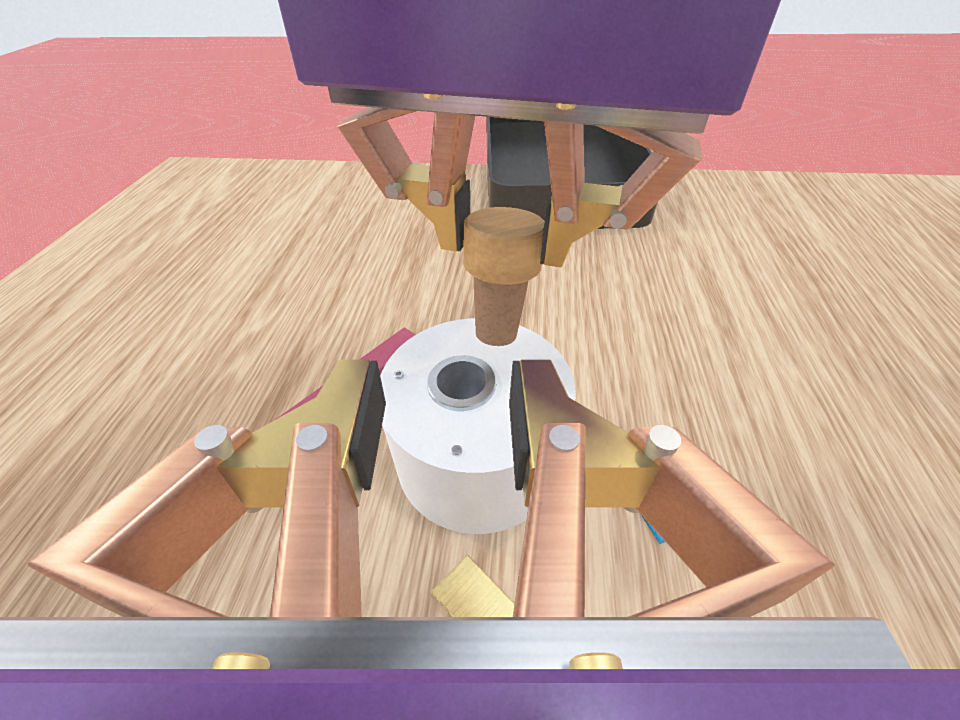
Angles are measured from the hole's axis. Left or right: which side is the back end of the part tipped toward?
Right
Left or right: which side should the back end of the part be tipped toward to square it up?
Left
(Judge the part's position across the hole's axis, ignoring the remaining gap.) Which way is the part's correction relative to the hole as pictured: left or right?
Left
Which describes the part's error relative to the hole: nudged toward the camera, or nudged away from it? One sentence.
It's nudged away from the camera.
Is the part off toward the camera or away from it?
away
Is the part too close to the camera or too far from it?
Too far
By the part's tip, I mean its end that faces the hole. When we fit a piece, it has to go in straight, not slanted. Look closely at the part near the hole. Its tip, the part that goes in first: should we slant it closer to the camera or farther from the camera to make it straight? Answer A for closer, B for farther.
B
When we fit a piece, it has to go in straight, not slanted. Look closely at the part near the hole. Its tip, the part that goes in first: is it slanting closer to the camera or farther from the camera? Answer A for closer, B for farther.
A
